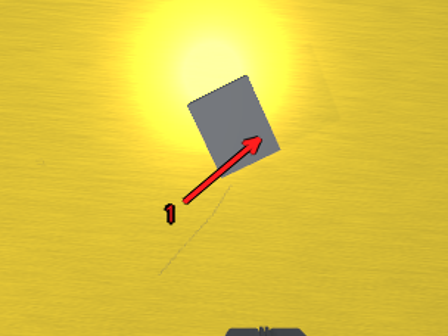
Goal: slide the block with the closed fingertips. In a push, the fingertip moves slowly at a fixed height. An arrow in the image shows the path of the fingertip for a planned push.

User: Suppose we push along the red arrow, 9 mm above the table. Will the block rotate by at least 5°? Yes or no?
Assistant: Yes
